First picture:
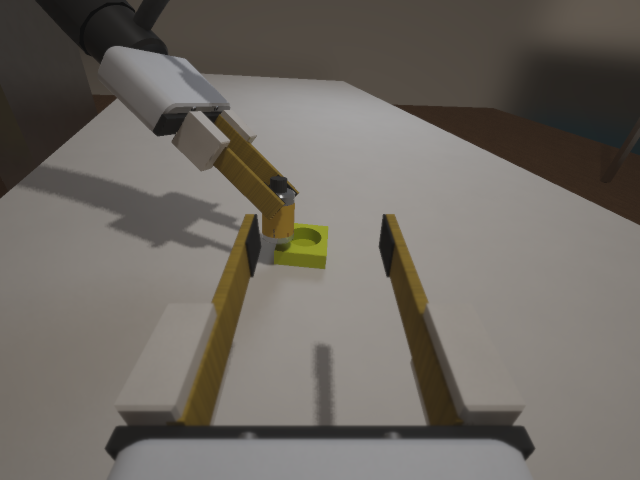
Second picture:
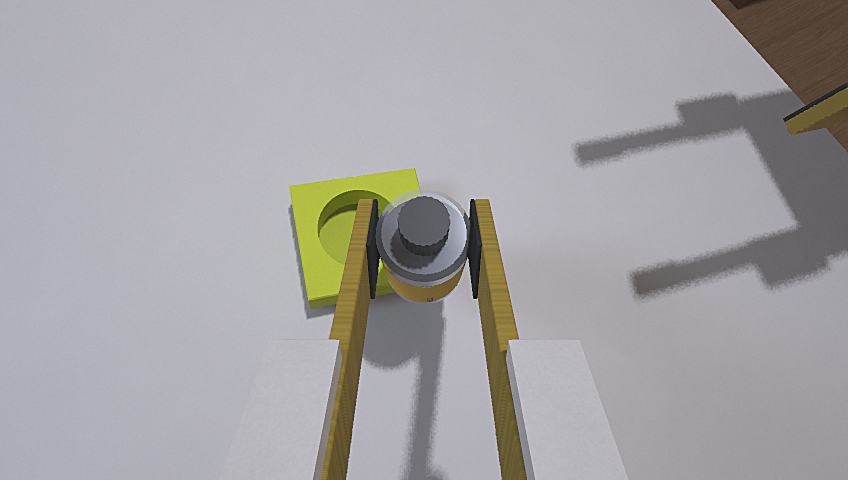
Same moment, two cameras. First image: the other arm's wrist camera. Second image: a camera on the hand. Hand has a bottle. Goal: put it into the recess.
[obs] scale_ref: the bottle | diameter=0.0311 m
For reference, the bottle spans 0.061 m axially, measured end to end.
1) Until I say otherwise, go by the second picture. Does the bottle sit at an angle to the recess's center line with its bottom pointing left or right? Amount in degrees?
8 degrees right

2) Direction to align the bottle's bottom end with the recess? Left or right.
left

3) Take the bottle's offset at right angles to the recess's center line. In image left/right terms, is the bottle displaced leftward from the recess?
No

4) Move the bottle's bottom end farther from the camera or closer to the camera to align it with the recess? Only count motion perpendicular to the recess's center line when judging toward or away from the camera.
farther

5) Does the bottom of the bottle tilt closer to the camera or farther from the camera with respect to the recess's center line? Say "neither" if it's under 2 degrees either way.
farther

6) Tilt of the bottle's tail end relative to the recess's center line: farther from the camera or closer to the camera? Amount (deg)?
5 degrees closer

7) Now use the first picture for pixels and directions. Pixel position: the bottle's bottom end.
(277, 238)

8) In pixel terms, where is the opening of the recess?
(304, 236)

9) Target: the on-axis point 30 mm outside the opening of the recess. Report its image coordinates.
(306, 212)

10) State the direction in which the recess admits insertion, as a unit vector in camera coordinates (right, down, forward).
[-0.08, 0.83, 0.56]

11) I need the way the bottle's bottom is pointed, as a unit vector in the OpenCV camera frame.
[-0.07, 0.91, 0.42]

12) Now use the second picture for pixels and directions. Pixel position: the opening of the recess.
(360, 227)

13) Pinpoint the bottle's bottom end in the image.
(423, 267)

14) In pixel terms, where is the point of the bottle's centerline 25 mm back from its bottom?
(423, 251)

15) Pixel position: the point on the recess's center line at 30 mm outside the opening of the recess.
(362, 199)

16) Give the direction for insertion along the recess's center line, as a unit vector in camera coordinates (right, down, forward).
[-0.15, 0.33, 0.93]

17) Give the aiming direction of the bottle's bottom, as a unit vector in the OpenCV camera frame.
[0.00, 0.28, 0.96]

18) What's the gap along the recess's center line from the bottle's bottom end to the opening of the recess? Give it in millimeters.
9 mm

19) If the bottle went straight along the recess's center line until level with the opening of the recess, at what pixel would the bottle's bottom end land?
(420, 273)

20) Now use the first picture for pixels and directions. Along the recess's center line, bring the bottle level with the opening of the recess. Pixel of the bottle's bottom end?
(277, 245)

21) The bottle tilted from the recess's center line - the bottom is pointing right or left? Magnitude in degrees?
0 degrees
